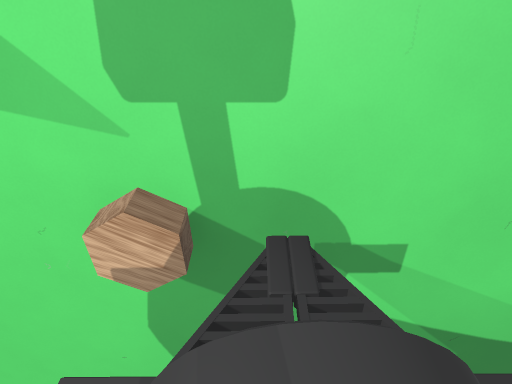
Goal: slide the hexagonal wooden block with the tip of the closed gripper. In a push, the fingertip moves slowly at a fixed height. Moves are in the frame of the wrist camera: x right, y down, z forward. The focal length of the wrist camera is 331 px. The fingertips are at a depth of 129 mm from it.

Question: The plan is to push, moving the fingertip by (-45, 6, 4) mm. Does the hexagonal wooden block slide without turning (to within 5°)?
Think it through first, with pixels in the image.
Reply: The push goes from (287, 242) to (174, 255).
In the image, it goes mostly left.
The center of mass is at (142, 241). Projected to the push's height, it's at (141, 245).
The push's line passes below the center of mass.
Pushing left, below the center of mass, turns it clockwise.
Answer: No

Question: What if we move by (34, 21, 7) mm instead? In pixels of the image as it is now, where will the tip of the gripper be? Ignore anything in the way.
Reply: (368, 290)

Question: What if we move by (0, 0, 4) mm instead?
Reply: (286, 241)

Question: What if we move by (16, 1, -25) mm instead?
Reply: (346, 258)
